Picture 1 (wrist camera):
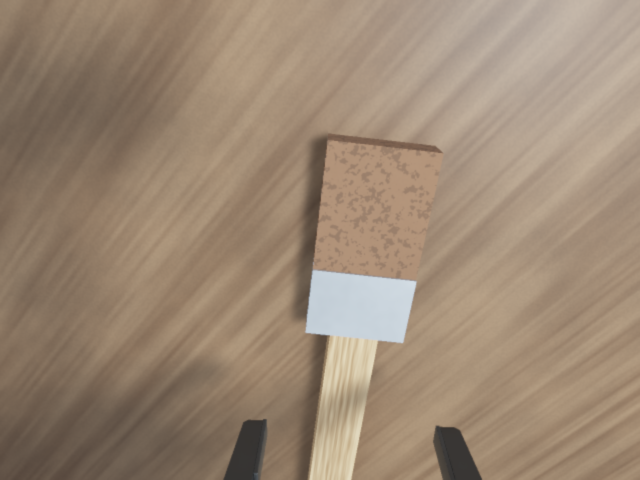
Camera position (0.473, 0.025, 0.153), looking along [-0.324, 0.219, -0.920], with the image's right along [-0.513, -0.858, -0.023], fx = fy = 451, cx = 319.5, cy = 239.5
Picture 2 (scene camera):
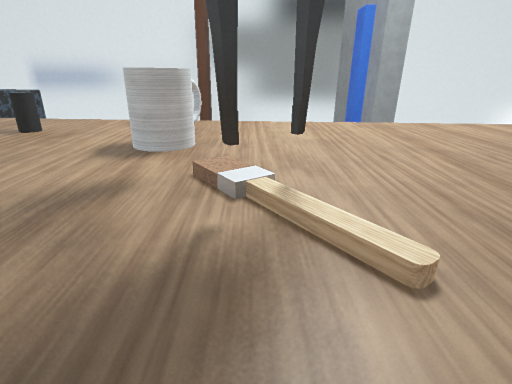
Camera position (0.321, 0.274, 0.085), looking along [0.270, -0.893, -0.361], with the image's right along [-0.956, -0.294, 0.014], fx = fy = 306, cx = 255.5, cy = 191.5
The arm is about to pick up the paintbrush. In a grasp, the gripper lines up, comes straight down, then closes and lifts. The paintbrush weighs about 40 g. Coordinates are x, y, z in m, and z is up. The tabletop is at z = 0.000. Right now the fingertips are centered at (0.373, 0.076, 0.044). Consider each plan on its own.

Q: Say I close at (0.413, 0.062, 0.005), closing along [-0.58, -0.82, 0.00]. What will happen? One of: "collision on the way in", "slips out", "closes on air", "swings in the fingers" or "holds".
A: collision on the way in

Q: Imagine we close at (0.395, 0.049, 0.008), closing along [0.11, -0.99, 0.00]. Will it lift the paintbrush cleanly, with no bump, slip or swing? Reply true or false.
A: false

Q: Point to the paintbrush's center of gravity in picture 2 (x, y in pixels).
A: (266, 191)
